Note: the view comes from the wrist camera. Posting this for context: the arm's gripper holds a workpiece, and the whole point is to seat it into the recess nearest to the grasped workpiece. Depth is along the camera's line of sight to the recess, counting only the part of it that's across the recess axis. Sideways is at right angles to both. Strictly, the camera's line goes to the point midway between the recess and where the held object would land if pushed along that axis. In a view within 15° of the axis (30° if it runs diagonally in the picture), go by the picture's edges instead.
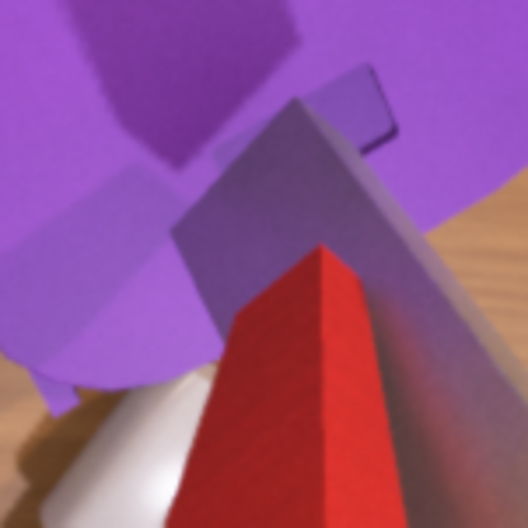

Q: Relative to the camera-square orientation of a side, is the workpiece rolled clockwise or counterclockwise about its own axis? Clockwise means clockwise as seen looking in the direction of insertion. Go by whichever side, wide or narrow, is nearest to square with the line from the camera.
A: counterclockwise
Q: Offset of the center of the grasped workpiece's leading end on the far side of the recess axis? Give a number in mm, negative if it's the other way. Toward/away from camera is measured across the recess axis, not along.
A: -4.0
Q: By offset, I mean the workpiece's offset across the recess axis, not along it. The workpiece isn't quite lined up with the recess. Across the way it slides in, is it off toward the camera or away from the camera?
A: toward
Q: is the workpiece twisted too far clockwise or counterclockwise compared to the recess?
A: counterclockwise
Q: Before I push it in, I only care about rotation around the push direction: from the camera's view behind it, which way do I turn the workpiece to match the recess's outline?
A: Clockwise
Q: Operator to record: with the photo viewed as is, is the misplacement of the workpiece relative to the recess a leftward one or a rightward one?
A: Leftward
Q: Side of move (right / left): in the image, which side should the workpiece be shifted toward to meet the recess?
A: Right
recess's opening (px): [307, 142]
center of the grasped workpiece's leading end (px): [262, 187]
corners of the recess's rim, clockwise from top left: [209, 150], [368, 59], [401, 134], [245, 226]
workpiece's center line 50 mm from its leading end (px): [465, 511]
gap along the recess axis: 7.8 mm
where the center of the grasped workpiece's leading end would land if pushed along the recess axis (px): [239, 152]
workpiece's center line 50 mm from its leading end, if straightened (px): [469, 515]
